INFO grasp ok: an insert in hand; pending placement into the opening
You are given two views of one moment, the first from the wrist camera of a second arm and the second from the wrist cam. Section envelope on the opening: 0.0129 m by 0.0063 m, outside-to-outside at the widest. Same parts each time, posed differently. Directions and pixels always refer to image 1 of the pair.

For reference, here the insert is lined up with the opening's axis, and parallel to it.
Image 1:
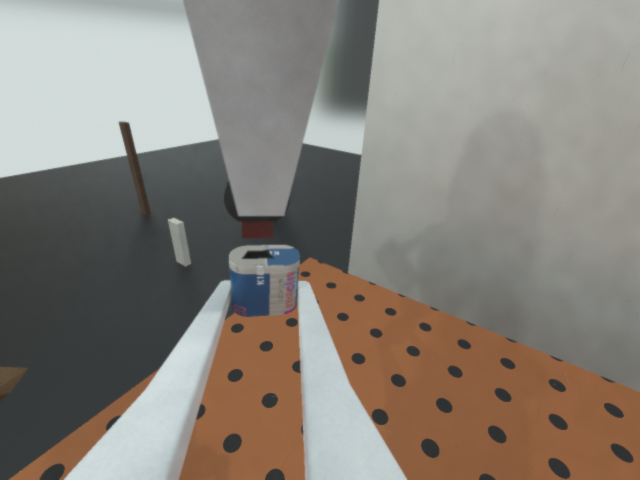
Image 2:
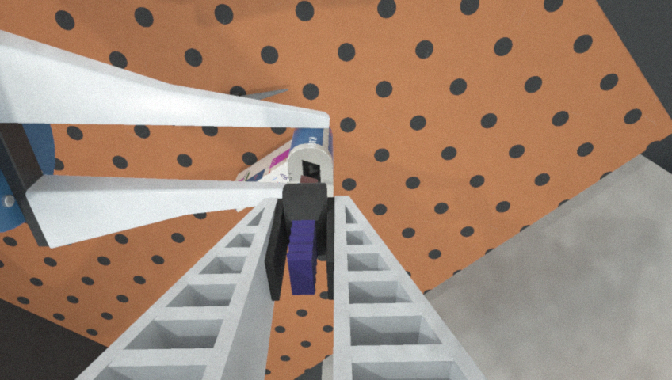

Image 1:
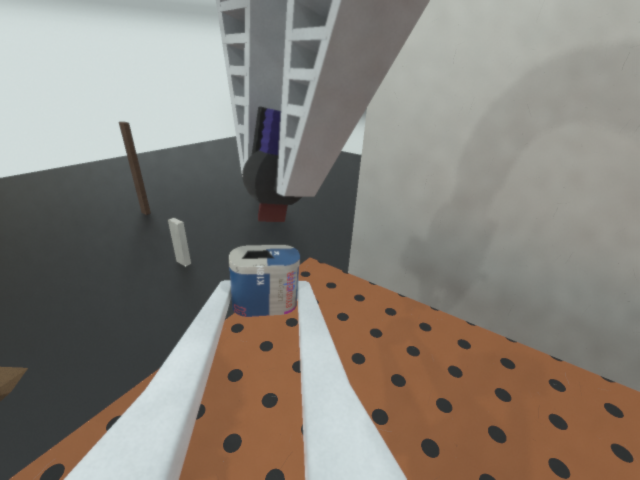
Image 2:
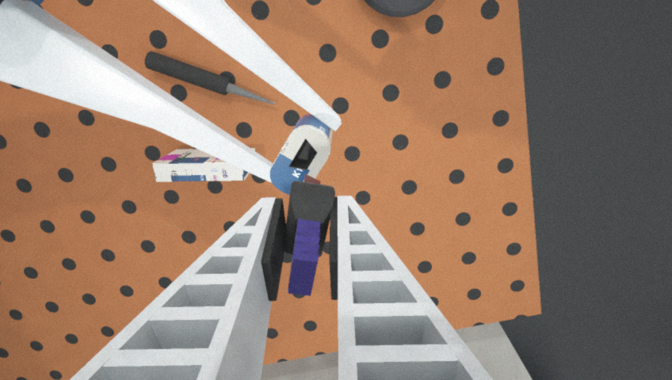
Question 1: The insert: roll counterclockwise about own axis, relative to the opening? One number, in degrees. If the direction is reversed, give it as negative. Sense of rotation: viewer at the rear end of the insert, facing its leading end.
21
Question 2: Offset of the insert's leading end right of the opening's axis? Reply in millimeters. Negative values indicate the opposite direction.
4.6
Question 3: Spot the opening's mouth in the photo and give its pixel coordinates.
(258, 254)

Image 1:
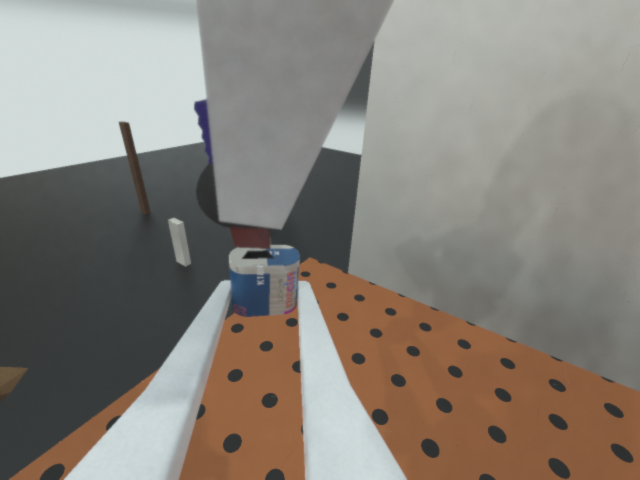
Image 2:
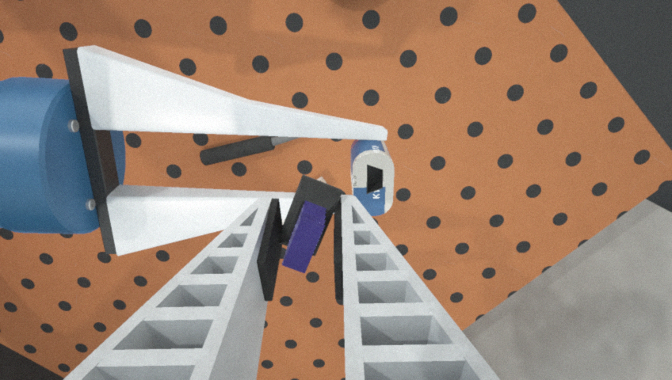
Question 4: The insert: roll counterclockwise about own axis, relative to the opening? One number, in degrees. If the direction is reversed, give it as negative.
-23
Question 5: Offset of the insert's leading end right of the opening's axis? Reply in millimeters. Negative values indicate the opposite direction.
-0.6
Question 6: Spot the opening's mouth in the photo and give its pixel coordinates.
(258, 254)
